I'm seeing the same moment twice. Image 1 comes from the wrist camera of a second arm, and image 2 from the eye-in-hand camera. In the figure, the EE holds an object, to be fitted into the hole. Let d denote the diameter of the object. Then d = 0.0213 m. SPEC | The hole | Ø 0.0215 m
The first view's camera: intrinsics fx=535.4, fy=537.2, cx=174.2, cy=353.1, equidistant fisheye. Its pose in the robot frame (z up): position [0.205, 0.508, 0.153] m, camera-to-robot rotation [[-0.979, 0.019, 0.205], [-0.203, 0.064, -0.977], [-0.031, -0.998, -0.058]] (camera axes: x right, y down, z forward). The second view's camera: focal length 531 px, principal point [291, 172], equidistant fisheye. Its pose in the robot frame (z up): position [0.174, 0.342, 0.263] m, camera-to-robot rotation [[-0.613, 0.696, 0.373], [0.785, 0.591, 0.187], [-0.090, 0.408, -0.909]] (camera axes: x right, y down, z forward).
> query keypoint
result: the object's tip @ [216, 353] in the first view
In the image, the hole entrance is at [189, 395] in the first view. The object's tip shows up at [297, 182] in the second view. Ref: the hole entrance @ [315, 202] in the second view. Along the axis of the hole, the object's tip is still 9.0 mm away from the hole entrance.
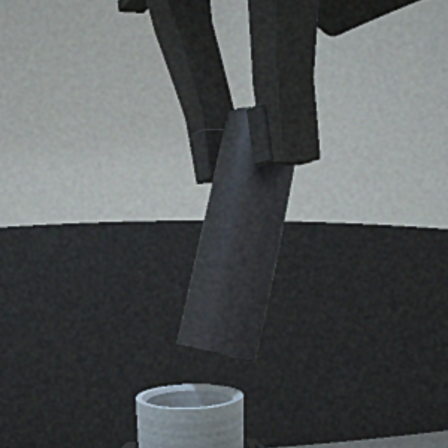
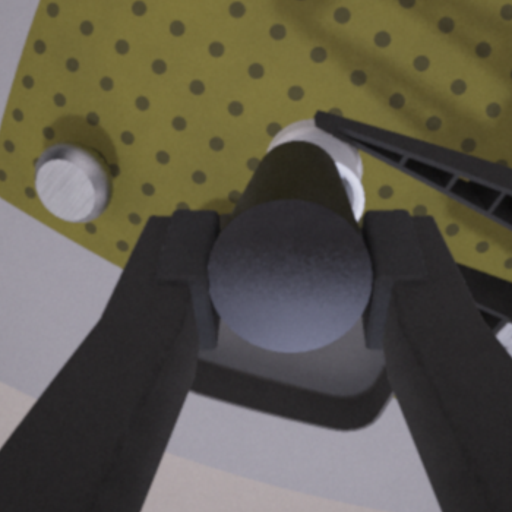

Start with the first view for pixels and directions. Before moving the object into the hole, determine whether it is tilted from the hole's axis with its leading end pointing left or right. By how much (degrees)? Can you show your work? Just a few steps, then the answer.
Leading end at [216, 353]
50 mm back along its center line: [253, 174]
If it were straight, that would be at [209, 161]
The difference has a component of 45.7 px right
At about 3.74 px/mm, that's 45.7 / 3.74 = 12.2 mm
Its tail end leans asin(12.2 / 50) = 14° that way, so its leading end points left
Answer: Left, 14°

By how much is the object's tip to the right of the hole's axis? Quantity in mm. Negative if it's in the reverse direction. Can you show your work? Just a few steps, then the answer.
Leading end at [216, 353], hole at [189, 395]
Gap along the axis ≈ 9.0 mm
Pushed straight in, it lands at [216, 386]
Its miss has a component of 27.4 px right
Scale that way ≈ 3.9 px/mm
Offset = 27.4 / 3.9 = 7.0 mm
Answer: +7.0

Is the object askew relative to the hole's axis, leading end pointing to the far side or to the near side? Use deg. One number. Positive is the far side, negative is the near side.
-9

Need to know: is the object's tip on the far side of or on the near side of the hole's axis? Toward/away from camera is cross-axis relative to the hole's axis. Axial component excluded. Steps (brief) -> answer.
The first view: leading end at [216, 353], hole at [189, 395]
The second view: leading end at [297, 182], hole at [315, 202]
Let g be the gap along the axis, d the offset away from the first view's camera, and s the offset to the right in the first view
s ≈ 7.0 mm
In the first view it looks 10.9 mm out along the axis: 0.97 g + 0.23 d - 0.01 s = 10.9
In the second view it looks -4.1 mm across the axis (right is positive): -0.83 d + 0.55 s = -4.1
Solving: g = 9.0 mm, d = 9.6 mm
Answer: Far side
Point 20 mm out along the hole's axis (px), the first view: [186, 314]
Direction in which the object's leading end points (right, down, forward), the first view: [-0.22, 0.98, 0.00]
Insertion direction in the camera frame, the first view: [0.04, 0.99, 0.15]
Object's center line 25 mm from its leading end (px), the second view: [295, 206]
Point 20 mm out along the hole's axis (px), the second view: [318, 244]
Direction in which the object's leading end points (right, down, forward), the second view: [0.03, -0.17, 0.98]
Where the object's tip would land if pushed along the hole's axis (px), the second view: [297, 166]

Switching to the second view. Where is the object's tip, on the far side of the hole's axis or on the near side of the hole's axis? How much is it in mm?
Near side, 11.0 mm

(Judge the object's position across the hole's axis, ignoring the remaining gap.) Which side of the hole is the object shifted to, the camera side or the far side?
The camera side, 11.0 mm.
